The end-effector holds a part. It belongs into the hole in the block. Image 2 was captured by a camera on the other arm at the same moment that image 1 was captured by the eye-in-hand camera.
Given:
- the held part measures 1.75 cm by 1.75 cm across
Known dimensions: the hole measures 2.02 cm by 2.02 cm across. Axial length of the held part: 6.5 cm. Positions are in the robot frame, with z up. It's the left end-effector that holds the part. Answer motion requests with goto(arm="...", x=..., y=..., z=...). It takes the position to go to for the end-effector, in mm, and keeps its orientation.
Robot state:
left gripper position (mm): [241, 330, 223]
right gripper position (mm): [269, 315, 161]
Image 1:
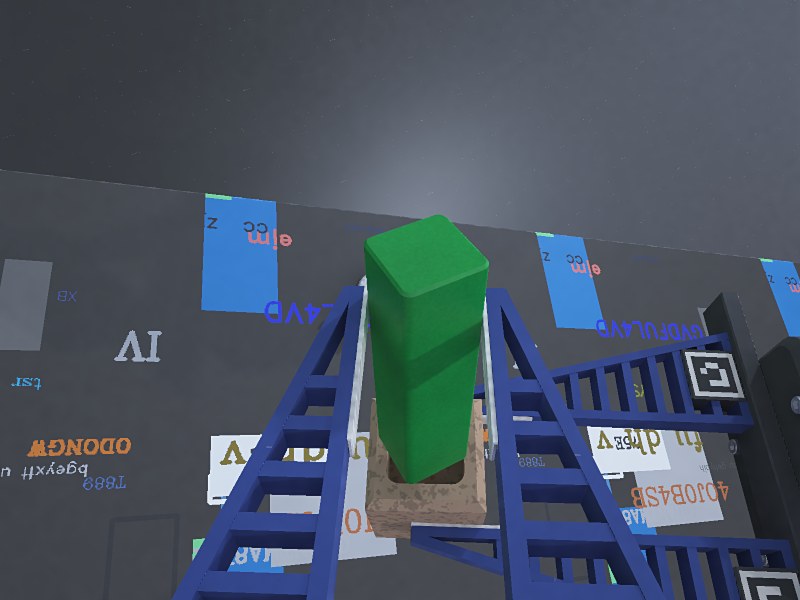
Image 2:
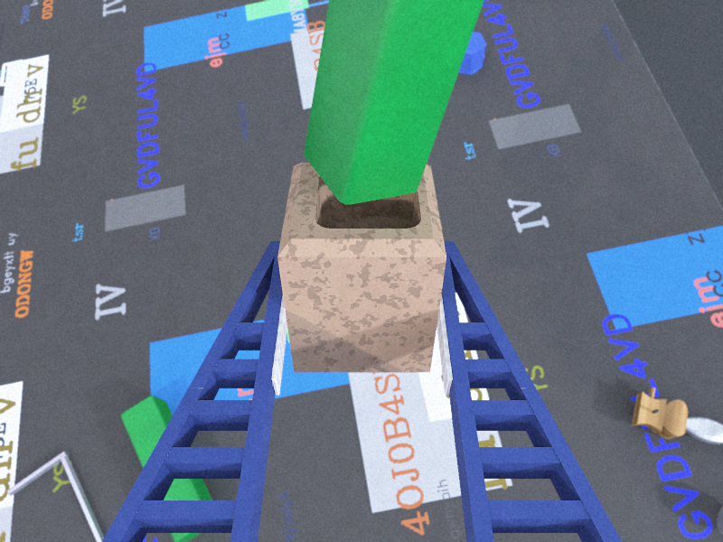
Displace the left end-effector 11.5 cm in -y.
goto(arm="left", x=241, y=215, z=223)
